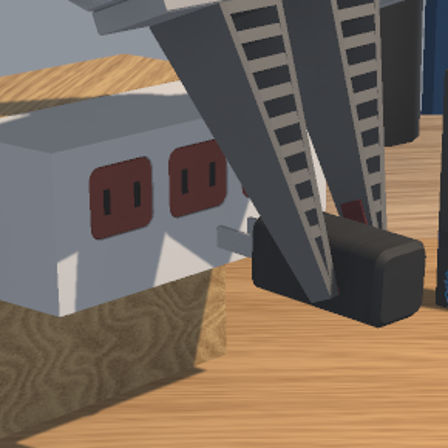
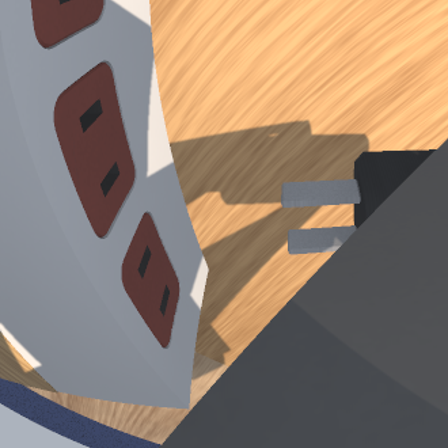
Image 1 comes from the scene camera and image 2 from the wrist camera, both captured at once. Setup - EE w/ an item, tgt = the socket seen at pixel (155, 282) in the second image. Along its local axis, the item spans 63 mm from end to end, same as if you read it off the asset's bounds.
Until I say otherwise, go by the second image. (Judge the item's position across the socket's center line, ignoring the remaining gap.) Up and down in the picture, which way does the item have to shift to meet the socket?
Down
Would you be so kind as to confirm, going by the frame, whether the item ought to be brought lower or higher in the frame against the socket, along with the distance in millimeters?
Lower, 12.7 mm
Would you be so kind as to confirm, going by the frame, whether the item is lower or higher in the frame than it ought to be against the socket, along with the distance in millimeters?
Higher, 12.7 mm
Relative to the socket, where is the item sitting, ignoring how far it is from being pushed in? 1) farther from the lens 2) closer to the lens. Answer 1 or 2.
2
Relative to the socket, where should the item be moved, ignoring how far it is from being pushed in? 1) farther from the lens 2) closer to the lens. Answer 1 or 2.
1
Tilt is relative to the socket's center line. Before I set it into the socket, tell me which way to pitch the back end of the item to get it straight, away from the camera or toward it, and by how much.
Toward the camera by 3°
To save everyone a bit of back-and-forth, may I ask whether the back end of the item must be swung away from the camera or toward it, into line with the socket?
Toward
